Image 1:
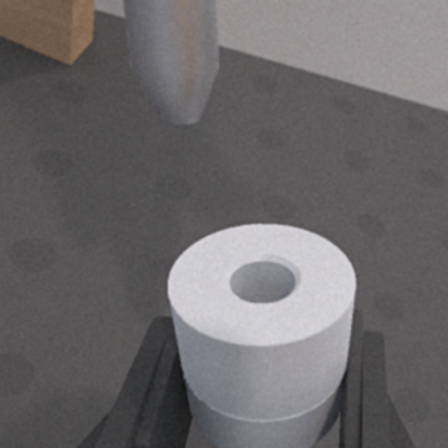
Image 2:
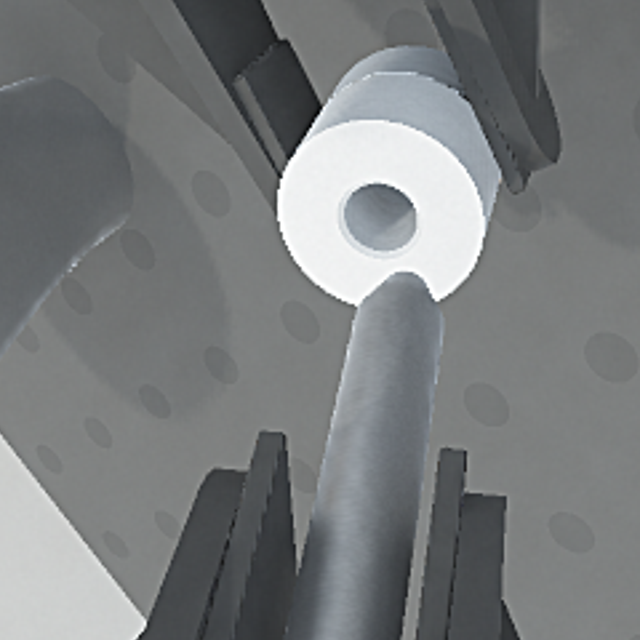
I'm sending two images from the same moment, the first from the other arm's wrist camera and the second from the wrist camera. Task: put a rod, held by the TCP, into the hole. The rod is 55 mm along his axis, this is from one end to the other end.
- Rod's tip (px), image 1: (179, 118)
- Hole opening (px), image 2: (379, 220)
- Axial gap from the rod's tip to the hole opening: 20.9 mm
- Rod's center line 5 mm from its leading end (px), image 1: (175, 66)
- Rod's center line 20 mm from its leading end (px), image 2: (379, 438)
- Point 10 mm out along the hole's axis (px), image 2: (360, 263)
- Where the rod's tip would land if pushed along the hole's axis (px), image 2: (440, 193)
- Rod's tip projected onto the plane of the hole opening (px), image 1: (200, 275)
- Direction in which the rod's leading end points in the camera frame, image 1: [-0.04, 0.83, 0.55]
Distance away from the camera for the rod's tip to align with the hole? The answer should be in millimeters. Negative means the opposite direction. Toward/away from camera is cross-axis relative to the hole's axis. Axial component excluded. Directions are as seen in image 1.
-1.5
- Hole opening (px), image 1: (262, 277)
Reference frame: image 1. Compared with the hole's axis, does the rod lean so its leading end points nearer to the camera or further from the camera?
Nearer
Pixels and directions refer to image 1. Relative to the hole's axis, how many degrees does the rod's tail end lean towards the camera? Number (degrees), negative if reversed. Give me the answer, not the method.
-9.3
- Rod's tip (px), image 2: (405, 288)
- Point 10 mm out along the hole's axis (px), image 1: (260, 211)
